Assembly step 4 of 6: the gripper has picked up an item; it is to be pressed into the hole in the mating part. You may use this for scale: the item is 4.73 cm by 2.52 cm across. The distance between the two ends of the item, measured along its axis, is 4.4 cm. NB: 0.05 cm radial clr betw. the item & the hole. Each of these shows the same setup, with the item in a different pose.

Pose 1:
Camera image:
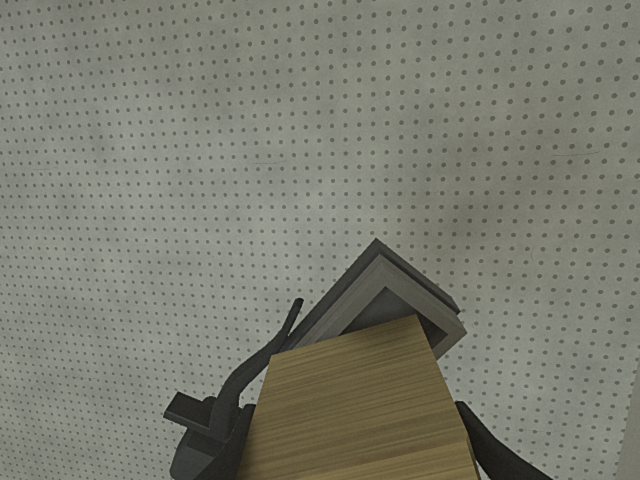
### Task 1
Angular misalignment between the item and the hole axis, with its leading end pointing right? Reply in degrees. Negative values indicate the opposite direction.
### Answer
-1

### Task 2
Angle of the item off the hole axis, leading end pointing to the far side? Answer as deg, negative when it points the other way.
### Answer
1

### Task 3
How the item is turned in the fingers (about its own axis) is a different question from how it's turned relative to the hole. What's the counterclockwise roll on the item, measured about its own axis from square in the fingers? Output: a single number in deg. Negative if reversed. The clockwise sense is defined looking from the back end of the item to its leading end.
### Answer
19
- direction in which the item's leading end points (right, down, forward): [0.04, -0.30, 0.95]

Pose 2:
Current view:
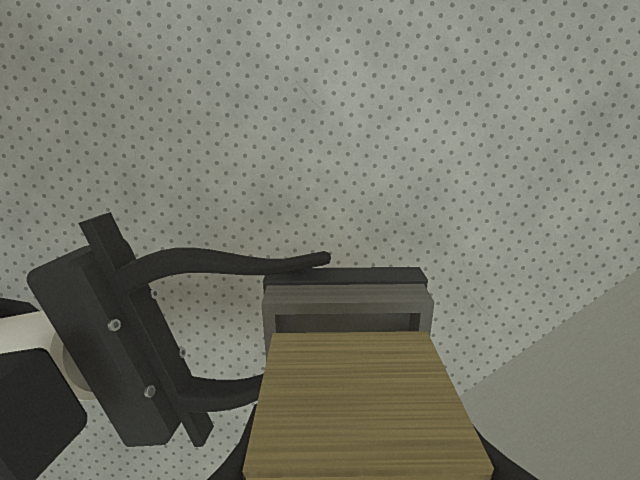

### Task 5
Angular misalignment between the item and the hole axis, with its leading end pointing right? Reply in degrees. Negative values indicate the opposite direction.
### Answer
0

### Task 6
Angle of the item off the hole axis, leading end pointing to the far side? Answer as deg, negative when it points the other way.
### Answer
0

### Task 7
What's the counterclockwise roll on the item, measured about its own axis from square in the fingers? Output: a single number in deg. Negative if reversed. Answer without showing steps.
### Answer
0
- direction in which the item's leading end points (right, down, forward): [-0.01, -0.36, 0.93]

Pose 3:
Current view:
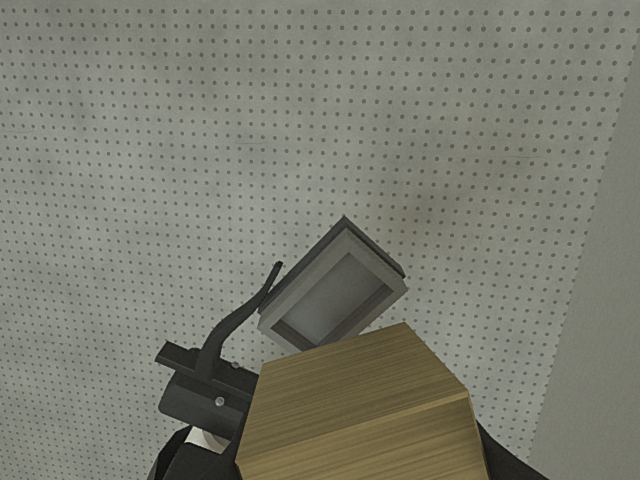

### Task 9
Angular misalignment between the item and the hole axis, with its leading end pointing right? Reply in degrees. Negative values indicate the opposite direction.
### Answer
-4

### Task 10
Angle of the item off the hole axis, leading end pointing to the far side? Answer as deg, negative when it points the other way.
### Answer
16

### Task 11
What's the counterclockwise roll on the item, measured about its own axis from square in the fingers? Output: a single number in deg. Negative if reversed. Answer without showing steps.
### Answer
15
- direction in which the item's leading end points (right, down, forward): [-0.05, -0.08, 1.00]

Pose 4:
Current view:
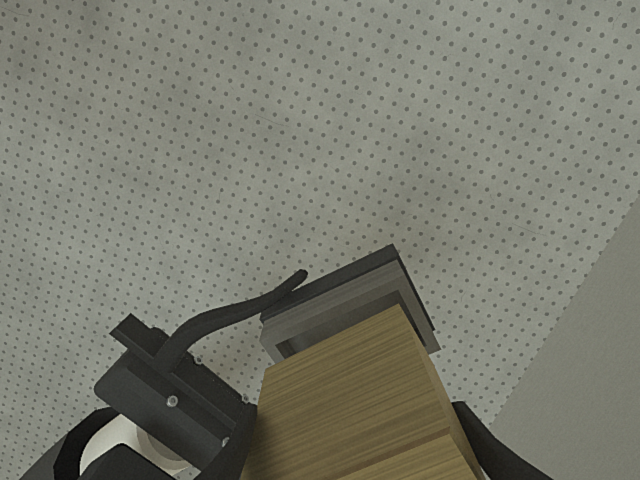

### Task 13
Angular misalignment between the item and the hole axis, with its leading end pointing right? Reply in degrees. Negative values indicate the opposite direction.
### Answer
0

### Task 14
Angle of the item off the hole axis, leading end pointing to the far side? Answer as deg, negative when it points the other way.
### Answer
1

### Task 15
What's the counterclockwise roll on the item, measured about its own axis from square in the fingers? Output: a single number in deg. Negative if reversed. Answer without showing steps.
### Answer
30
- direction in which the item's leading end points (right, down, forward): [0.00, -0.34, 0.94]

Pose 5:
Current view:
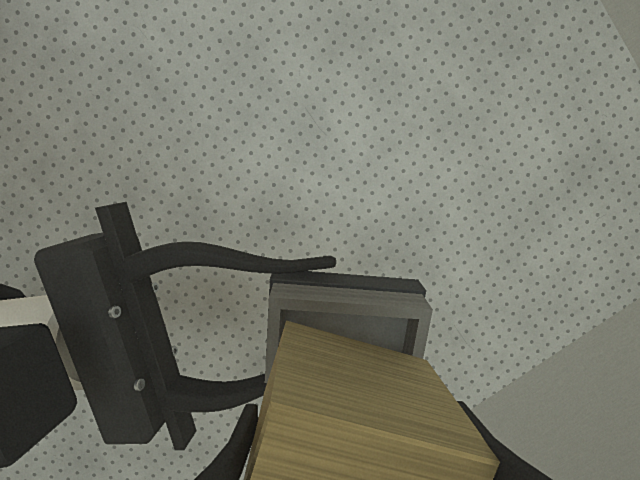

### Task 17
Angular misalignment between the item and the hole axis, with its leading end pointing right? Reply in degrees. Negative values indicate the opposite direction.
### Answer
-2

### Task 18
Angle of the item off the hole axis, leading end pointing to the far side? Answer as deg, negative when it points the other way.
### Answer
9

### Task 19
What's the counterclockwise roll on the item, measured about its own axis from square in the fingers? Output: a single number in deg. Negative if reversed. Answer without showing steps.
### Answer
-18
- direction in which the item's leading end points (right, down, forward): [-0.04, -0.12, 0.99]

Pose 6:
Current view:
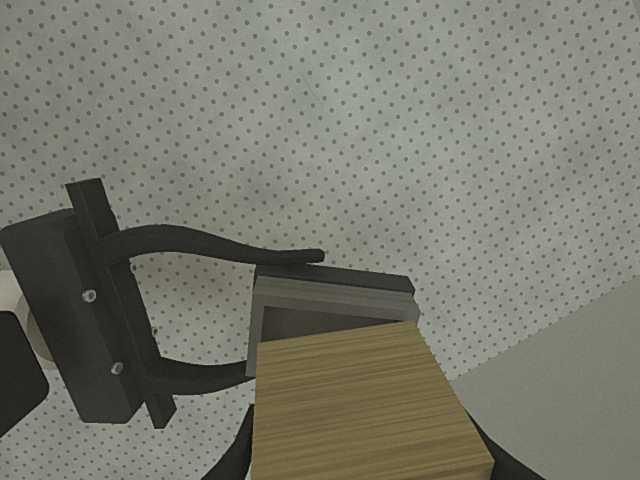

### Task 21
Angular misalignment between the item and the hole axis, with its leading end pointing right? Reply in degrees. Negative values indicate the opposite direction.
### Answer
-6

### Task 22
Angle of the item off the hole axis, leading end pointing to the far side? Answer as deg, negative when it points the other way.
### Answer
-5

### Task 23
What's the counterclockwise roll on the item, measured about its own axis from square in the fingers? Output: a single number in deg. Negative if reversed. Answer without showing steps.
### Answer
3
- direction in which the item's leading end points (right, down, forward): [-0.14, -0.44, 0.89]

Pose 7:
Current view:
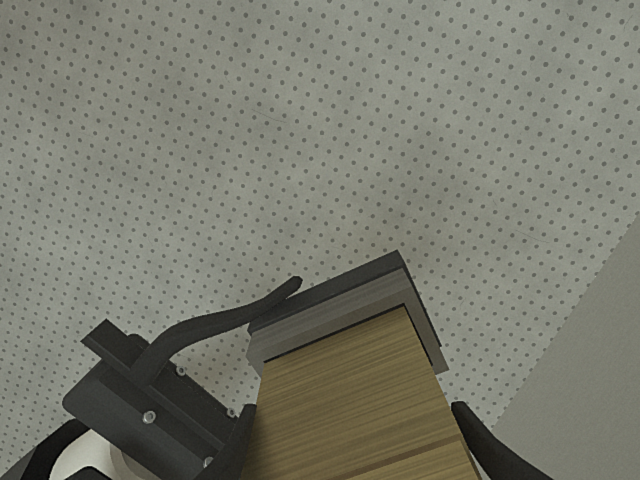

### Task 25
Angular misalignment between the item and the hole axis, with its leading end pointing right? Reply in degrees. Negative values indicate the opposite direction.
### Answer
0

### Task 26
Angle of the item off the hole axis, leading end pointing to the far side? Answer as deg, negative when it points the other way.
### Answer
0

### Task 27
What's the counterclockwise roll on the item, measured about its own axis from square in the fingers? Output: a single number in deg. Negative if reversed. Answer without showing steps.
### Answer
25
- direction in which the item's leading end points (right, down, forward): [-0.02, -0.35, 0.94]

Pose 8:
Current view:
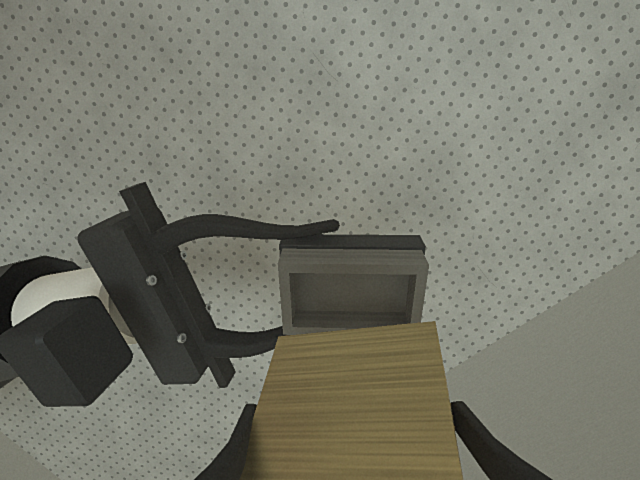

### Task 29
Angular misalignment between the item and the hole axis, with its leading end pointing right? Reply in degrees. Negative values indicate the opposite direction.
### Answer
7

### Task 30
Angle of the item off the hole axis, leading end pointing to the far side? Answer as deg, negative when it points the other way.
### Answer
-9

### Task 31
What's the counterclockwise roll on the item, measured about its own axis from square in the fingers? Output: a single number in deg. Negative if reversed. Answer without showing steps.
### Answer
17
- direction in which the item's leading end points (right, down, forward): [0.14, -0.57, 0.81]
